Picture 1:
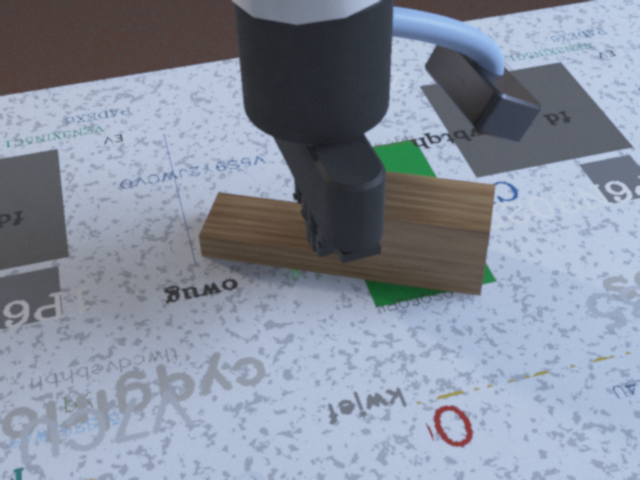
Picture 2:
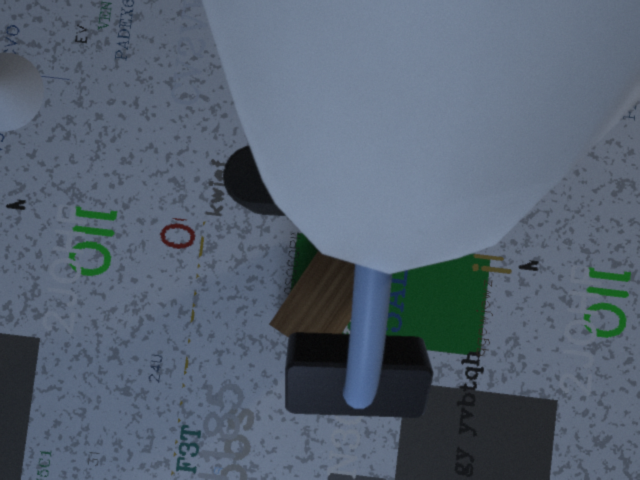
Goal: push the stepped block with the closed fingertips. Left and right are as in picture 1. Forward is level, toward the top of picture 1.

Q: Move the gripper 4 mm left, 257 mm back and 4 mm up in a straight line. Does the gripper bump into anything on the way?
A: No
